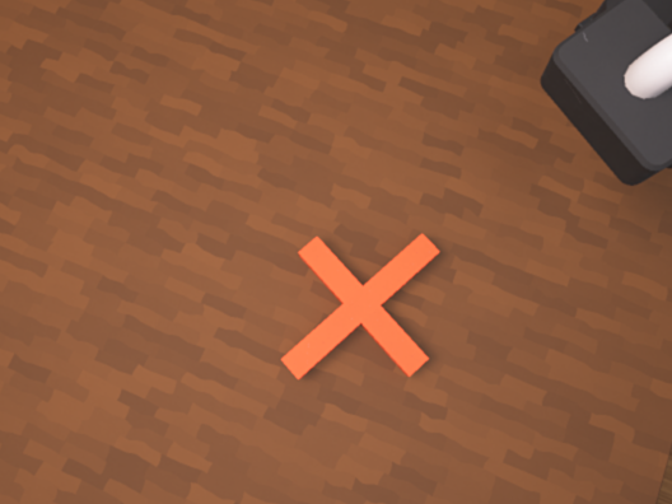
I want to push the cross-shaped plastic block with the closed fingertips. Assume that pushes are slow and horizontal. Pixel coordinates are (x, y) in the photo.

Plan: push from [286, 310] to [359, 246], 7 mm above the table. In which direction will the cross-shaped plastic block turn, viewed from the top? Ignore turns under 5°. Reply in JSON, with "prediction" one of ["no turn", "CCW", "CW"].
{"prediction": "CW"}
